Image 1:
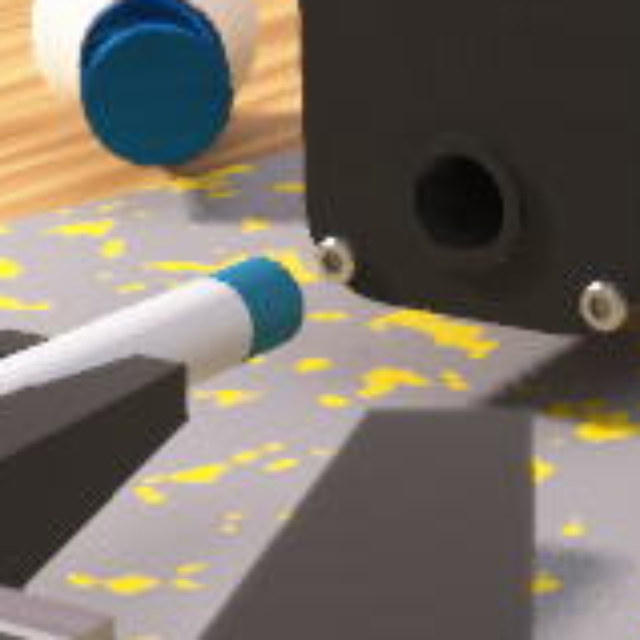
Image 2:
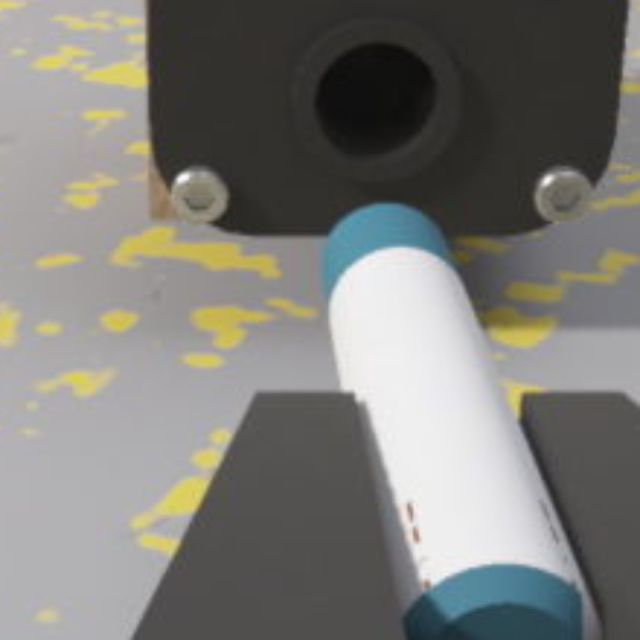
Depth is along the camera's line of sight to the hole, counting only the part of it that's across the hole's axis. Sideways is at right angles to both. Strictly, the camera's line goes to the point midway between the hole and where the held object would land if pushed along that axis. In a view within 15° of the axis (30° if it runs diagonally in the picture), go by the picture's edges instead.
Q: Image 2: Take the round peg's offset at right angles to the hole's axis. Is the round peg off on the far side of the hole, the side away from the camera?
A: Yes
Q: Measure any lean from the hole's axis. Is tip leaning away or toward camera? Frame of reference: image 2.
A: away
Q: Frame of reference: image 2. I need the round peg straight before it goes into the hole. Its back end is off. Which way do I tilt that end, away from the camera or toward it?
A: Away from the camera.
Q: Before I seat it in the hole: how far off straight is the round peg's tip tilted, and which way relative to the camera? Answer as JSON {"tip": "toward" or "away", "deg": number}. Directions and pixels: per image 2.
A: {"tip": "away", "deg": 2}
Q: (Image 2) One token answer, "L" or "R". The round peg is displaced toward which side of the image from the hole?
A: L
